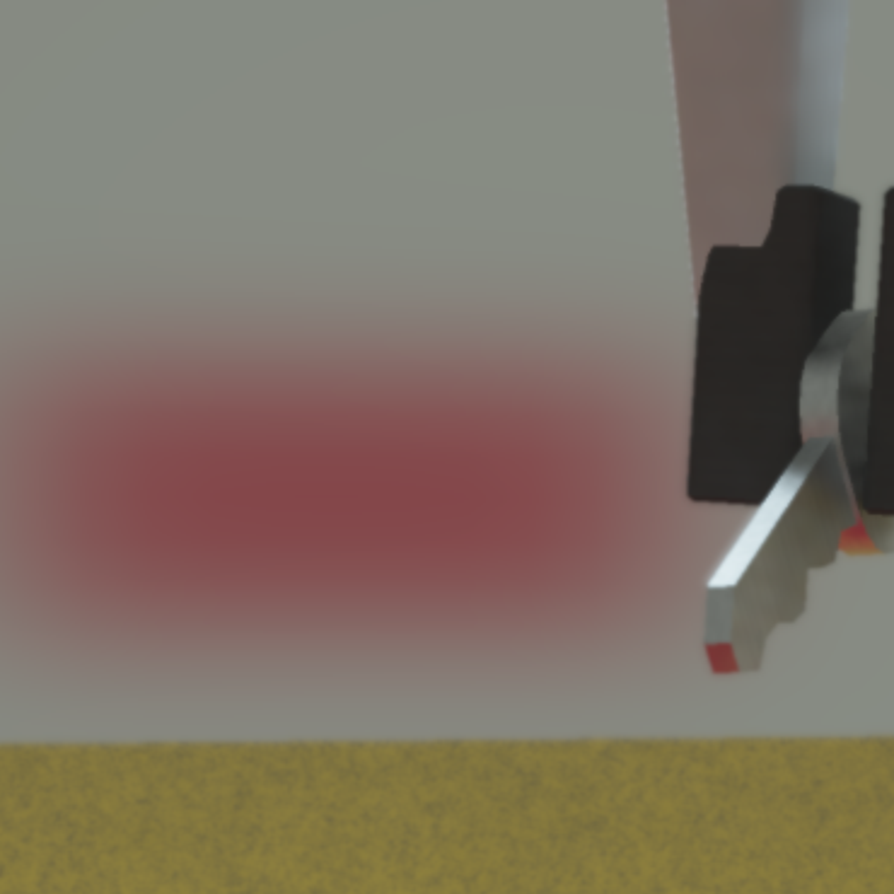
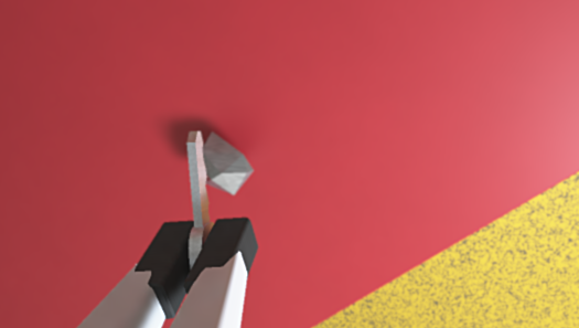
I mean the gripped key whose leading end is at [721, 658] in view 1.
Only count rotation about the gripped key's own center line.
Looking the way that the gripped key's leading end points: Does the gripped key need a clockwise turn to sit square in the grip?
No
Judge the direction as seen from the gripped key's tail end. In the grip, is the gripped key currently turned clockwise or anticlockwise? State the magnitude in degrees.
Clockwise, 9°
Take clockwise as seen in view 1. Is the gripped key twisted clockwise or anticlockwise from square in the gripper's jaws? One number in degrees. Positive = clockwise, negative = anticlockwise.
-9
